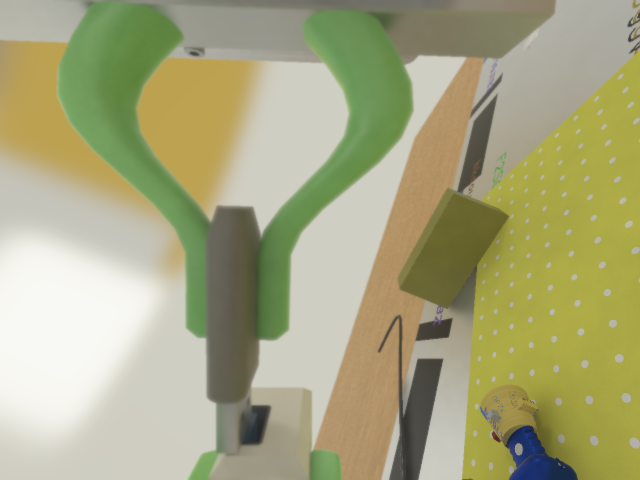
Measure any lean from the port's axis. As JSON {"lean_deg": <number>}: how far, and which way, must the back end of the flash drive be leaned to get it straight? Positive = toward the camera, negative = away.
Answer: {"lean_deg": -2}

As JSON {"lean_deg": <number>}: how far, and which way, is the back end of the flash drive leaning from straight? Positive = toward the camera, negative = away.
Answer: {"lean_deg": 2}

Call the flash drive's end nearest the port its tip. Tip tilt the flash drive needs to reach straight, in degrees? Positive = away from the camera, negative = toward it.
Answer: -2°

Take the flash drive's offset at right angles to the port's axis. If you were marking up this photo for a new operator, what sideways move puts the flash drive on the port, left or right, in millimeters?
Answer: Right, 4 mm

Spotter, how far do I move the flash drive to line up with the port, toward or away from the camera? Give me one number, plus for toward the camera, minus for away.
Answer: -3 mm

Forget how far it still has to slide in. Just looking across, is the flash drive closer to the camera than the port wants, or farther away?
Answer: closer
